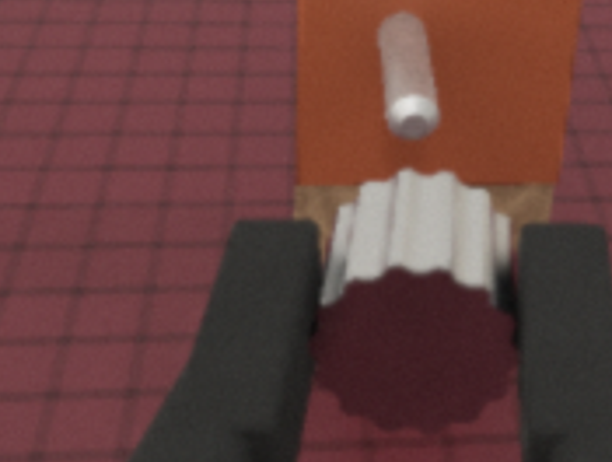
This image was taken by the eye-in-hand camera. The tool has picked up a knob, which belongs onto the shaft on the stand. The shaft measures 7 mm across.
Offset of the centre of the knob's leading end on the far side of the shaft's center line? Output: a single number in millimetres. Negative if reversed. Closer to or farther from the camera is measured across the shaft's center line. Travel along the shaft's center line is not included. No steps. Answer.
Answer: -3.0

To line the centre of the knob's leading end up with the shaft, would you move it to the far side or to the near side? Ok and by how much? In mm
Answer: 3.0 mm to the far side

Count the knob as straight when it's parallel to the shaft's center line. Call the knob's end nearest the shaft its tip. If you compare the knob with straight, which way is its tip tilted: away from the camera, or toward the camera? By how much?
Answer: Away from the camera, 4 degrees

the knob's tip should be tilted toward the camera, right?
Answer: yes

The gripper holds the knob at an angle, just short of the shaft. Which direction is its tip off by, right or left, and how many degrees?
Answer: Right, 7 degrees

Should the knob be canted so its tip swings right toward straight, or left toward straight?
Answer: Left

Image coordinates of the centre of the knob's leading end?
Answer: (421, 251)

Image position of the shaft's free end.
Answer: (414, 125)

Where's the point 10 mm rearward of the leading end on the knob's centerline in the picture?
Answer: (417, 308)

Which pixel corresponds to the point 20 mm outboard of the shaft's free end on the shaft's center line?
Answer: (426, 218)

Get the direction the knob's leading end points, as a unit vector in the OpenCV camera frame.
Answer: [0.00, -0.39, 0.92]

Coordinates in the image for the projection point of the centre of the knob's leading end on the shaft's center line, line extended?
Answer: (433, 270)

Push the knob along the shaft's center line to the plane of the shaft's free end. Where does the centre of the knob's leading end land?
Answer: (404, 107)

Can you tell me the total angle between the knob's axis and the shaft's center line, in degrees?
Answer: 8
